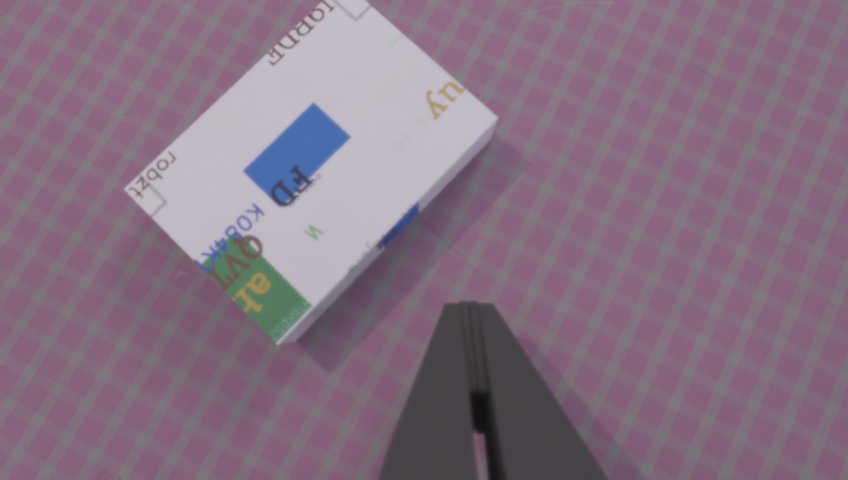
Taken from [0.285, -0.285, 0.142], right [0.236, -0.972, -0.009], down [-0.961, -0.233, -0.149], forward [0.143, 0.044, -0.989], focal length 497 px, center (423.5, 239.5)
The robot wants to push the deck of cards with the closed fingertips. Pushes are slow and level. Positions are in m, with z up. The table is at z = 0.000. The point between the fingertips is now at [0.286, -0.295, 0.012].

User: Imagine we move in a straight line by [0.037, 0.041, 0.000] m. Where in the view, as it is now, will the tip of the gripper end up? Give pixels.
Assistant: [349, 152]

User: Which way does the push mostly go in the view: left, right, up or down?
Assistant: up

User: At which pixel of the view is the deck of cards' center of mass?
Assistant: [319, 162]

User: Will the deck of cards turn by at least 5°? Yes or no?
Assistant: Yes
